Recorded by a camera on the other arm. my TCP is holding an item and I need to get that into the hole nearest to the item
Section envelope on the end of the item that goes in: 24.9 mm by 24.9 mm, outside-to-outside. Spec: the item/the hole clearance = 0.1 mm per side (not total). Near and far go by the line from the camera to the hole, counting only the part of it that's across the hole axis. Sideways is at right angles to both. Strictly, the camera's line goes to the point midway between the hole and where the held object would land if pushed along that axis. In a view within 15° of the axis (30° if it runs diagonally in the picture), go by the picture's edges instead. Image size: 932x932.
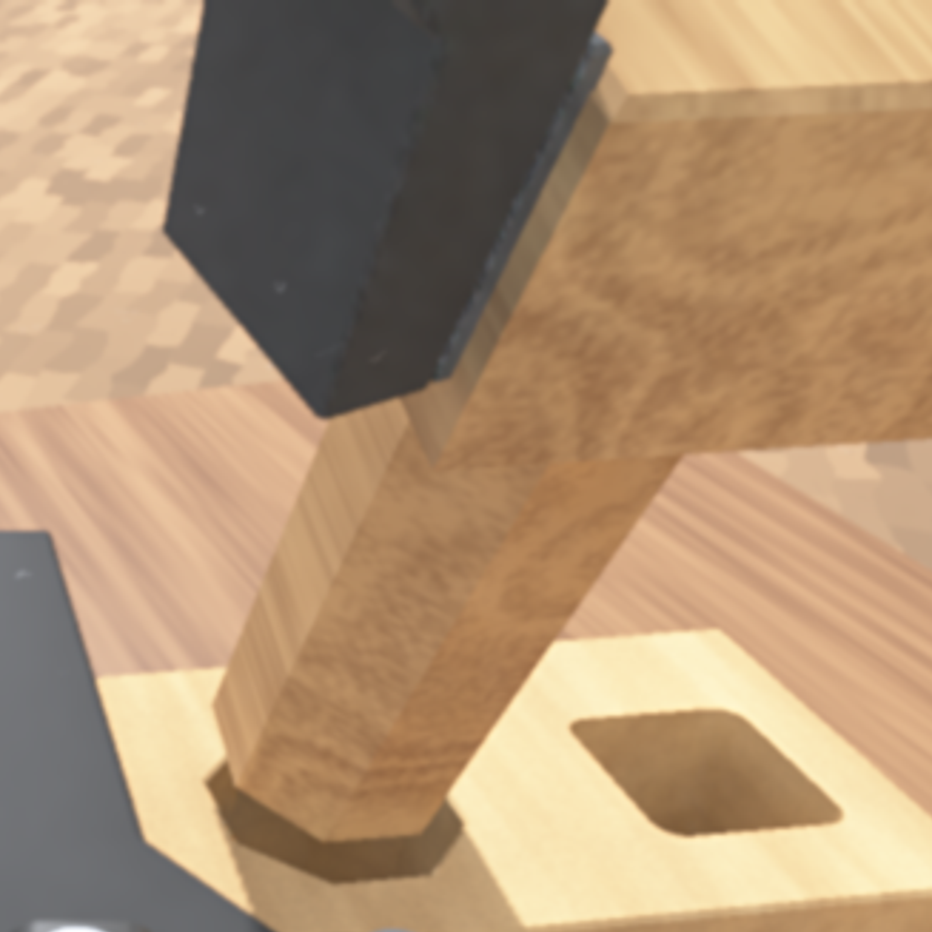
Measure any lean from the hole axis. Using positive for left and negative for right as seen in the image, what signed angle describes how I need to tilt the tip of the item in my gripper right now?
-10°

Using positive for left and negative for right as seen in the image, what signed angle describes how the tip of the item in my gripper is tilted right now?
10°

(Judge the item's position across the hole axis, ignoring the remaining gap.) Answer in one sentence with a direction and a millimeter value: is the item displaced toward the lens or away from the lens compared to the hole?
It is displaced 2.5 mm away from the lens.

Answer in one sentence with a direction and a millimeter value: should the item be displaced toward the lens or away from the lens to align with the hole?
It should be displaced 2.5 mm toward the lens.

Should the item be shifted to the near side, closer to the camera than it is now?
Yes

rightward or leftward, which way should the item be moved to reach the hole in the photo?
rightward

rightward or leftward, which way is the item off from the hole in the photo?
leftward

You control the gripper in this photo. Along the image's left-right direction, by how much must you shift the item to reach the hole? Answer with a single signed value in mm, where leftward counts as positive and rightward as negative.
-1.3 mm

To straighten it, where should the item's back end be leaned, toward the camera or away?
It should be leaned away from the camera.

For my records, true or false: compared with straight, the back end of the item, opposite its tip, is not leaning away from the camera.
True
